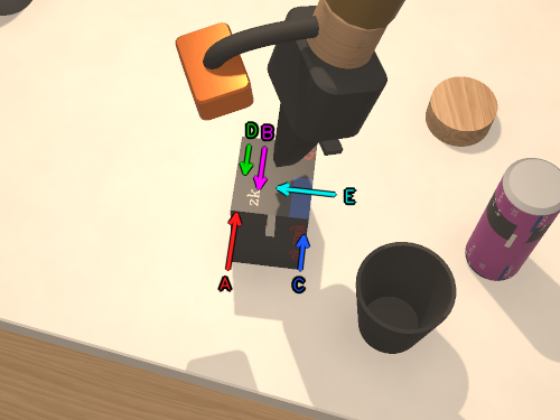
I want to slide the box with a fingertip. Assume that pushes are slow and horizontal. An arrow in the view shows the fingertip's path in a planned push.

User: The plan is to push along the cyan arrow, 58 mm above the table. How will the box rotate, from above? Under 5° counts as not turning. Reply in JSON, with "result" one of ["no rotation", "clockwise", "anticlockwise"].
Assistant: {"result": "anticlockwise"}

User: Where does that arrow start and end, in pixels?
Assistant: From (334, 194) to (278, 188)
